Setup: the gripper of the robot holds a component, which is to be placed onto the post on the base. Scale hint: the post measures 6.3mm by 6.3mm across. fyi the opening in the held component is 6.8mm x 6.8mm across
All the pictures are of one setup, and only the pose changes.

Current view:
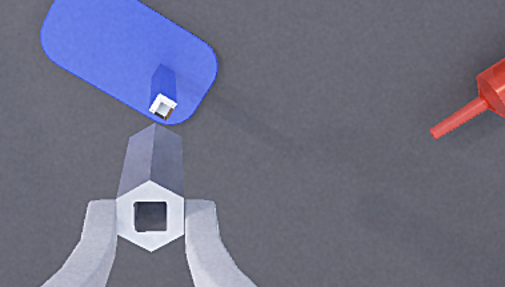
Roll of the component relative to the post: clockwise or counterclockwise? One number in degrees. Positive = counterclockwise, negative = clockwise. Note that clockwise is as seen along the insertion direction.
32
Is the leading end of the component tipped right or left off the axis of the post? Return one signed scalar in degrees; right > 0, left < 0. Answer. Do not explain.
1
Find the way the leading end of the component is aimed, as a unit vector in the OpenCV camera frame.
[0.01, -0.38, 0.92]
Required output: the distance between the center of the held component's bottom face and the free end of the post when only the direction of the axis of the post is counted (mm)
26.2

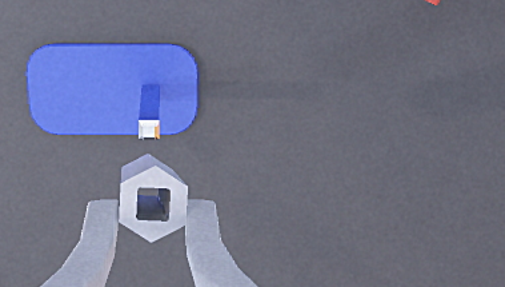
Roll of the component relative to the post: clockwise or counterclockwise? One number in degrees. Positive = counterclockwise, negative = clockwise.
-4
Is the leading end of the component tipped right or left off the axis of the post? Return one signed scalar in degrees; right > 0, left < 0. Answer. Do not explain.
-2
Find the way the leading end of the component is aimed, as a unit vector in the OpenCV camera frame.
[-0.06, -0.13, 0.99]
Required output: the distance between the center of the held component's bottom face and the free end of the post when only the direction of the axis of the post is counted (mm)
29.0
